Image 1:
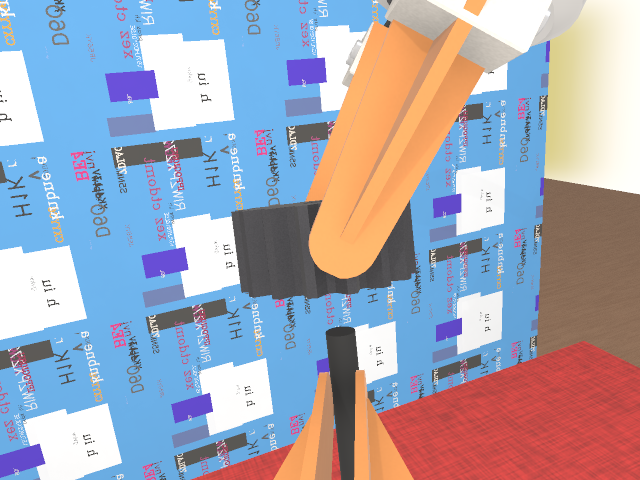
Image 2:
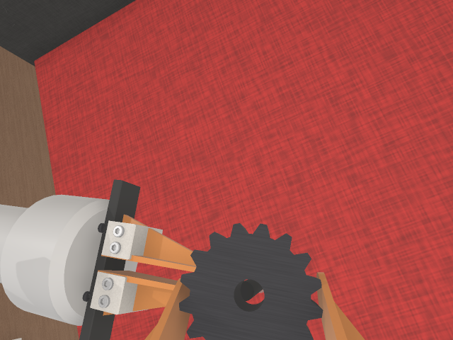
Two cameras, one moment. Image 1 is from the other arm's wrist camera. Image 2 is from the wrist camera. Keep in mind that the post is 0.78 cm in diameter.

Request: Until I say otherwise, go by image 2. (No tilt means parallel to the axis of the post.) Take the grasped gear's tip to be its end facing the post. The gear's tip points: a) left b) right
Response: a

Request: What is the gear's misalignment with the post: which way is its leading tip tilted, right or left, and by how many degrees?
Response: Left, 3 degrees

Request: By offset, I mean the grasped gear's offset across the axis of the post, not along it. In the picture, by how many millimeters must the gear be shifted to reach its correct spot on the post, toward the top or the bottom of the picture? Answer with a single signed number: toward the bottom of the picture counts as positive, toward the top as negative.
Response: +1.3 mm

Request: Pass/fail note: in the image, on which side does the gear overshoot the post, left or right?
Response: Right
